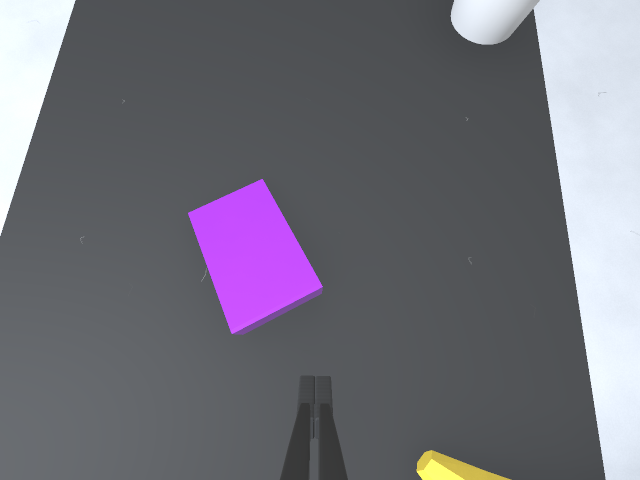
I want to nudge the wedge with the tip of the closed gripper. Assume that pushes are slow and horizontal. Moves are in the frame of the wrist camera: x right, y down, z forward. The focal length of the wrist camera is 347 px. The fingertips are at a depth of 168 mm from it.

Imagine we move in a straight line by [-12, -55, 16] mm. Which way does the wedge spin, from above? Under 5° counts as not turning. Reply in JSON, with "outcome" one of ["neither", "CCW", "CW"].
{"outcome": "CCW"}

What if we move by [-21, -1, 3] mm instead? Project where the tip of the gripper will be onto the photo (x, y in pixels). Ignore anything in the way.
[272, 379]

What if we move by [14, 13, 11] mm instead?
[342, 400]
